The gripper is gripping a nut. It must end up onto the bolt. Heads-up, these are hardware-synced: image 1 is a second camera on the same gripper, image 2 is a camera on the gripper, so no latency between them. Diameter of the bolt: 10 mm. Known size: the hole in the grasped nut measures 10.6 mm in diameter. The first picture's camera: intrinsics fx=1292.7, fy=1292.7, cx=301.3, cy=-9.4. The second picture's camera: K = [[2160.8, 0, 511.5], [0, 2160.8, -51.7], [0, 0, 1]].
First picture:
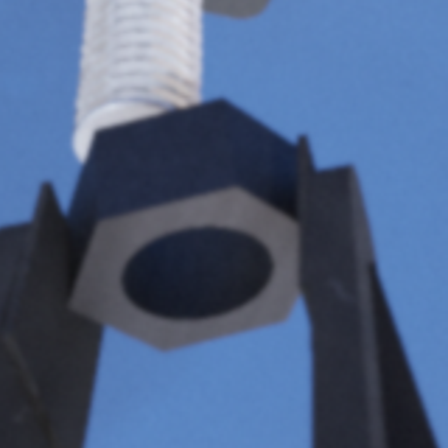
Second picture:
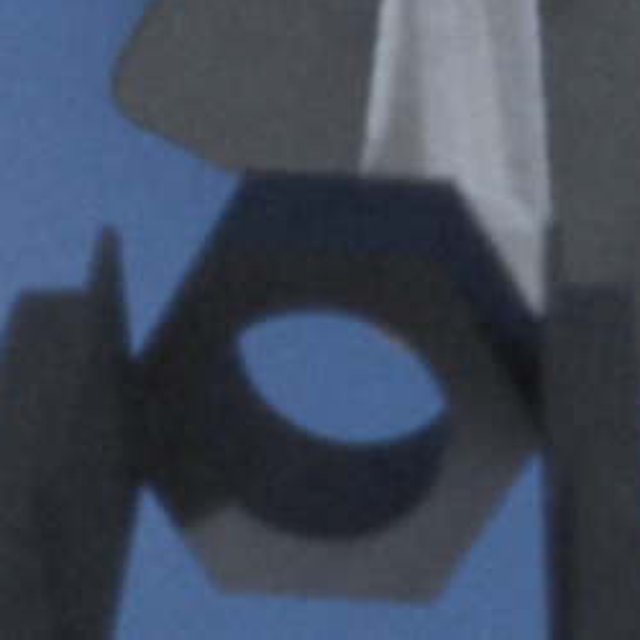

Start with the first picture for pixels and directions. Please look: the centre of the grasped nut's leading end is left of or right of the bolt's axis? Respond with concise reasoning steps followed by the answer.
Leading end at (187, 180), bolt at (136, 146)
Gap along the axis ≈ 4.8 mm
Pushed straight on, it lands at (187, 132)
Its miss has a component of 50.5 px right
Scale that way ≈ 13.11 px/mm
Offset = 50.5 / 13.11 = 3.9 mm
=> Right
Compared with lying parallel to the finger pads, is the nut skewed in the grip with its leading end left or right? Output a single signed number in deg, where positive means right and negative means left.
-6
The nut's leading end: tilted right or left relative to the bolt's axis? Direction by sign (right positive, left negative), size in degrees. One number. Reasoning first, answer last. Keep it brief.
Leading end at (187, 180)
10 mm back along its center line: (200, 293)
If it were straight, that would be at (185, 294)
The difference has a component of 14.9 px right
At about 14.78 px/mm, that's 14.9 / 14.78 = 1.0 mm
Its back end leans asin(1.0 / 10) = 6° that way, so its leading end points left
=> -6
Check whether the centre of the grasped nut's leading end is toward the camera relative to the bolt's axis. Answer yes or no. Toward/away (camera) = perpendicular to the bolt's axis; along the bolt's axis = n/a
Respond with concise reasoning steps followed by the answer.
The first picture: leading end at (187, 180), bolt at (136, 146)
The second picture: leading end at (354, 336), bolt at (449, 276)
Let g be the gap along the axis, d the offset away from the first picture's camera, and s the offset to the right in the first picture
s ≈ 3.9 mm
In the first picture it looks 2.3 mm out along the axis: 0.75 g + 0.67 d - 0.02 s = 2.3
In the second picture it looks 2.8 mm out along the axis: 0.44 g - 0.87 d - 0.22 s = 2.8
Solving: g = 4.8 mm, d = -1.8 mm
=> Yes
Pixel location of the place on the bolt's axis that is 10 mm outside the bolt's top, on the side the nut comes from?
(131, 252)
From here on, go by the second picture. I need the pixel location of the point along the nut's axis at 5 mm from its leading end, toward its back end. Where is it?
(335, 389)
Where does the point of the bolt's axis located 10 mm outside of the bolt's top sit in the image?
(445, 381)
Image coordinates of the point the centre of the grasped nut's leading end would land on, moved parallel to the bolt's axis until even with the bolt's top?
(360, 288)
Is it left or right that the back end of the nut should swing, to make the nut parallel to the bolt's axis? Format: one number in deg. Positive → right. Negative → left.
+6
